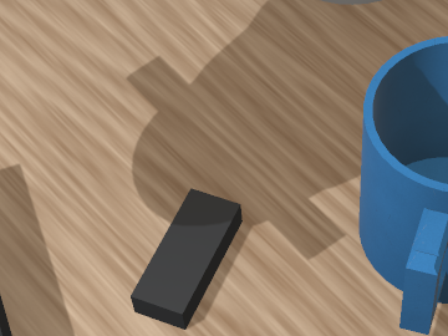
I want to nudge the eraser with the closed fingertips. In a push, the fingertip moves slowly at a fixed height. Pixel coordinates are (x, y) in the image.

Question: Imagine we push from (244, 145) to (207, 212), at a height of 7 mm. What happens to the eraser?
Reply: It slides along with almost no turn.
